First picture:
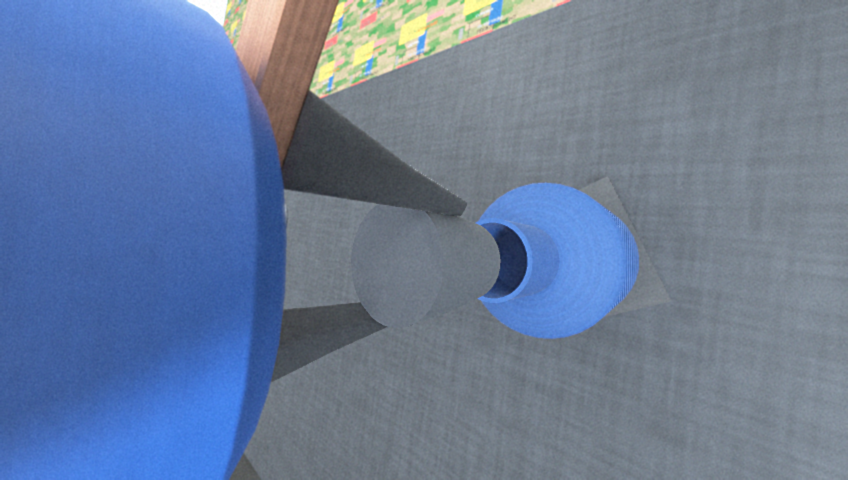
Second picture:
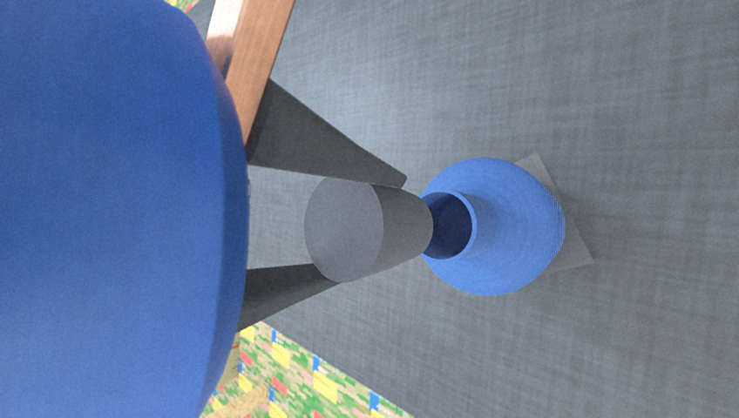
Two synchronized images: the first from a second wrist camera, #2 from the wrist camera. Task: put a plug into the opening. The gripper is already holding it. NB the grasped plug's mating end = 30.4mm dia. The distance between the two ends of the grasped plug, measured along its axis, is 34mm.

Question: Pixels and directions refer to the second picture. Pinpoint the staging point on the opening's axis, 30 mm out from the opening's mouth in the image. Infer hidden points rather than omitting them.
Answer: (403, 225)
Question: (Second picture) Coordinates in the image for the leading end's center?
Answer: (402, 225)
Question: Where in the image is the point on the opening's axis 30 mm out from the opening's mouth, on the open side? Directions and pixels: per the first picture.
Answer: (448, 260)
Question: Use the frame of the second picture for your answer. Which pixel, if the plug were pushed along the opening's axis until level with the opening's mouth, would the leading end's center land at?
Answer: (431, 225)
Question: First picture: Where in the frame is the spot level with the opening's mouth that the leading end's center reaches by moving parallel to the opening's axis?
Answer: (497, 259)
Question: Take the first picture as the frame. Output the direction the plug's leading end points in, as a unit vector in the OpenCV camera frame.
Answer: [0.62, 0.05, 0.78]
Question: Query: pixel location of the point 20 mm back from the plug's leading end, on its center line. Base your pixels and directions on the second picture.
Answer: (369, 225)
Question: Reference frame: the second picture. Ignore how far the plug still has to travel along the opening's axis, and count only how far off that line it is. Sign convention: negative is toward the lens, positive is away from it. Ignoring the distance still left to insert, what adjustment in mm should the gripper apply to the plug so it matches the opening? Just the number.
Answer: -3
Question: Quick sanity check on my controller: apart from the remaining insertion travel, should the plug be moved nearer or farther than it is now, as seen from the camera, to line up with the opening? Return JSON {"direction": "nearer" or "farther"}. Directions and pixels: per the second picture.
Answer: {"direction": "nearer"}
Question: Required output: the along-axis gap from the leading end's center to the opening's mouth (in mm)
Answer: 26
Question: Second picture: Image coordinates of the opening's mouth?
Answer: (438, 225)
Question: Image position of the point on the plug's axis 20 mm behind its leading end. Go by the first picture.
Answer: (427, 261)
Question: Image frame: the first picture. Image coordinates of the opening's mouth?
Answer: (490, 260)
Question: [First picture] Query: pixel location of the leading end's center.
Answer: (464, 260)
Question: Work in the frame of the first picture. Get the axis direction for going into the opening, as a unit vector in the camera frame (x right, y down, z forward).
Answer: [0.62, 0.05, 0.78]
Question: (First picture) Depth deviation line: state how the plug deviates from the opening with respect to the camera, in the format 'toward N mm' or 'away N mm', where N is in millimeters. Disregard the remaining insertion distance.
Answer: toward 3 mm
